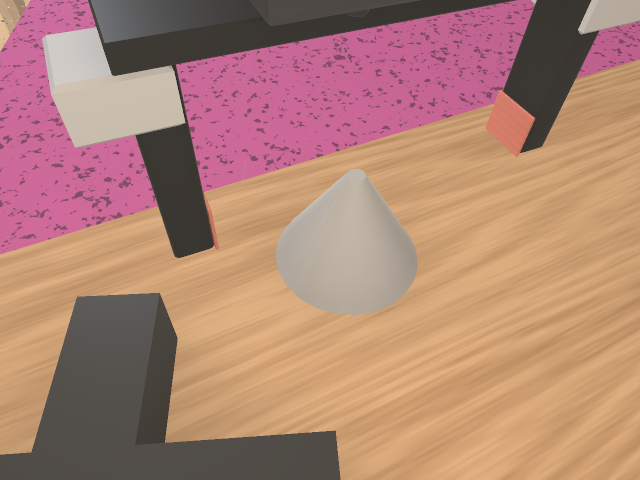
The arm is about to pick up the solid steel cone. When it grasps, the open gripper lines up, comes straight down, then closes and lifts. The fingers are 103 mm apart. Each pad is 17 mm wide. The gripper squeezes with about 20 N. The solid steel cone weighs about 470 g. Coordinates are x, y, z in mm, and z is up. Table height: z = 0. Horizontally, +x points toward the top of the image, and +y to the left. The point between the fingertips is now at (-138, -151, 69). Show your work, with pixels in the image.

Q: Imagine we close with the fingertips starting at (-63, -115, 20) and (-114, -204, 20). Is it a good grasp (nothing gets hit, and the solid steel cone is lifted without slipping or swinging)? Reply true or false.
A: Open fingertips: (275, 148) and (477, 229)
Their height above the table: 20 mm
Way in: clear.
The fingers overlap it by 5 mm from their tips.
They only catch its edge, so the first finger pushes it aside.
Answer: false
